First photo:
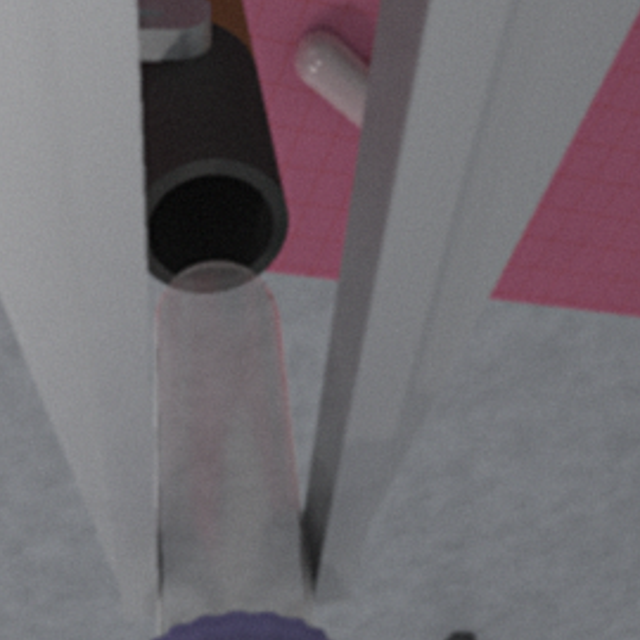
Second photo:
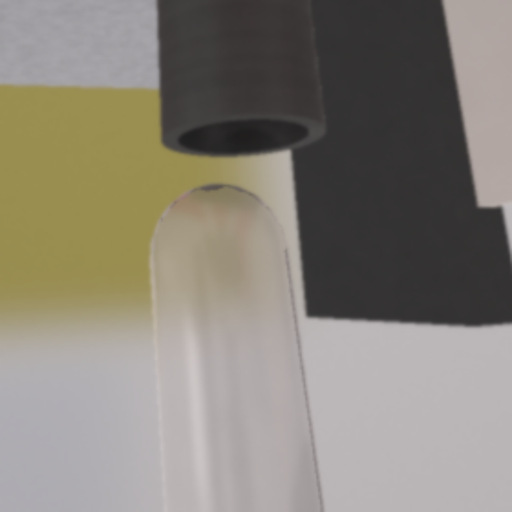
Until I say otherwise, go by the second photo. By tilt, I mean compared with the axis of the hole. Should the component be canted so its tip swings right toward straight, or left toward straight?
Right
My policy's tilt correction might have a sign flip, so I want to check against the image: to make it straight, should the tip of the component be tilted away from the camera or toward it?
The tip should be tilted toward the camera.
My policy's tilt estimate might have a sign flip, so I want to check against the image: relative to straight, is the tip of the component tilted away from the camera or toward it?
The tip is tilted away from the camera.
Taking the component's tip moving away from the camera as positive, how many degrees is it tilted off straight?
3°
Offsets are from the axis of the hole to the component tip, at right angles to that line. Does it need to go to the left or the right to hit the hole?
right
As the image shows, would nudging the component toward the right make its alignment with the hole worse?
No
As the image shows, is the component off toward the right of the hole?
No
